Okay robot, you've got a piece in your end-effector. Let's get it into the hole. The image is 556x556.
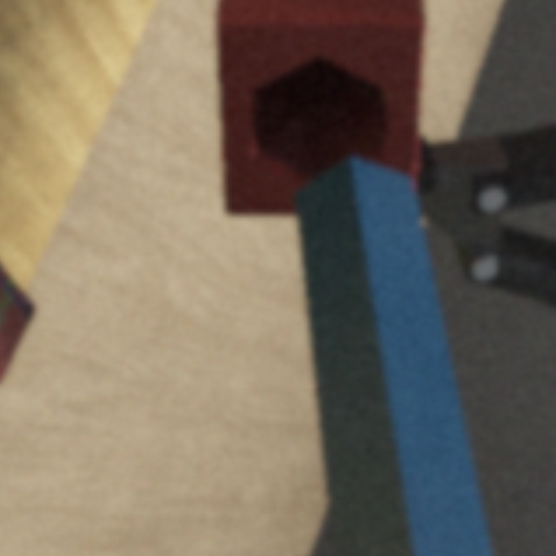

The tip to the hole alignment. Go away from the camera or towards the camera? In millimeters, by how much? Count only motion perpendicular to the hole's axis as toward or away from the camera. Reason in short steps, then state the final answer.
Tip at (355,213), hole at (319,125)
Gap along the axis ≈ 14.7 mm
Pushed straight in, it lands at (354,161)
Its miss has a component of 36.6 px away from the camera
Scale that way ≈ 5.46 px/mm
Offset = 36.6 / 5.46 = 6.7 mm
Answer: Towards, 6.7 mm
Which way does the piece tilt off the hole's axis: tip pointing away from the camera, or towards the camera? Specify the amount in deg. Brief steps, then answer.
If it were straight, the piece would be seen about 34° from end-on
It's seen about 36° from end-on
Its back end leans 36 - 34 = 2° away from the camera, so its tip points towards the camera
Answer: Towards, 2 degrees
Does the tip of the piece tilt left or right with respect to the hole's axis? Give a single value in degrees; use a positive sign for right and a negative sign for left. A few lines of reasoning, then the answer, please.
Tip at (355,213)
50 mm back along its center line: (391,443)
If it were straight, that would be at (358,434)
The difference has a component of 32.9 px right
At about 7.78 px/mm, that's 32.9 / 7.78 = 4.2 mm
Its back end leans asin(4.2 / 50) = 5° that way, so its tip points left
Answer: -5
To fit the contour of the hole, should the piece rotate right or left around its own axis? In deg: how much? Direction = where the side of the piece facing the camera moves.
Right, 5 degrees
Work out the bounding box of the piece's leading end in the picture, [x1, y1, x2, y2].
[294, 159, 414, 264]
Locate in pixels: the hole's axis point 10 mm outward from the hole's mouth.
(318,159)
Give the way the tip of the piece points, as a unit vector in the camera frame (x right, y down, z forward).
[-0.07, -0.71, 0.70]
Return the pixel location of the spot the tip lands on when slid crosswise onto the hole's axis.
(318,176)
